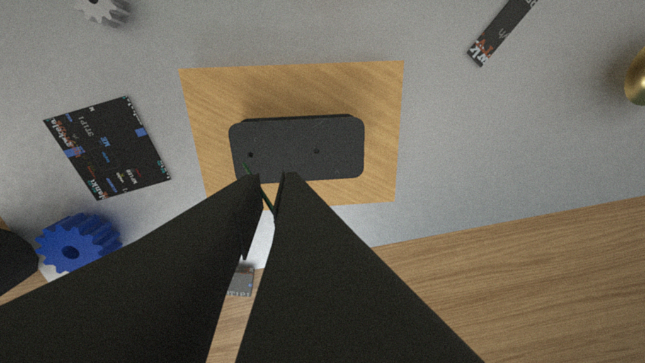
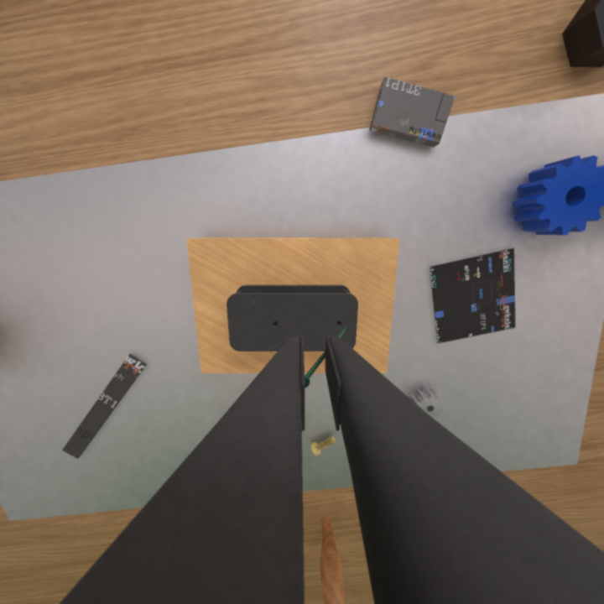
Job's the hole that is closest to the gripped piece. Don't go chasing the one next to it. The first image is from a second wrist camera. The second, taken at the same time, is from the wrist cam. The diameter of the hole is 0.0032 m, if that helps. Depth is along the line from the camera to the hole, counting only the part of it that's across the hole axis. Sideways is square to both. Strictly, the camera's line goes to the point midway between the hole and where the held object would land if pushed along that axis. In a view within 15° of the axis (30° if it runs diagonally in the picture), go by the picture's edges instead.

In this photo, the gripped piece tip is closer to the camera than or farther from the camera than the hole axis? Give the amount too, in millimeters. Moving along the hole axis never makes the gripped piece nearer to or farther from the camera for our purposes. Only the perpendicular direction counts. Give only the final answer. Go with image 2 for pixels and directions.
Closer, 0.6 mm

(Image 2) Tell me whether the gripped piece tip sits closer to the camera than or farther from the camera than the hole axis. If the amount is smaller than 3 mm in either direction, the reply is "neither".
neither

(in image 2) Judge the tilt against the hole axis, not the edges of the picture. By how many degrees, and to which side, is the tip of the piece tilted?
18° to the right

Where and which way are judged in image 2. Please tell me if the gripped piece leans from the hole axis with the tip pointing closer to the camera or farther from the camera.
Farther

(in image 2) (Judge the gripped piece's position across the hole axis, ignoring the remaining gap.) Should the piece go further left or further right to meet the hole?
left

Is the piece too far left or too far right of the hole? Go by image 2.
right
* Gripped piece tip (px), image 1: [242, 162]
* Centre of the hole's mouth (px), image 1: [250, 154]
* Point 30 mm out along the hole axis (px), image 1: [239, 168]
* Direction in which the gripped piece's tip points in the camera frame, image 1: [-0.45, -0.35, 0.82]
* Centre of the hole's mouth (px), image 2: [339, 323]
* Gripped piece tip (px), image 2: [346, 326]
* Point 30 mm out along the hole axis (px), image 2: [347, 342]
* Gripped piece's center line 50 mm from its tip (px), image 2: [323, 356]
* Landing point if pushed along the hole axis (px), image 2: [343, 320]
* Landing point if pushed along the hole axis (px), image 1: [246, 158]

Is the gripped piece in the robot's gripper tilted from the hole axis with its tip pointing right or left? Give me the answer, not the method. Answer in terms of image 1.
Left
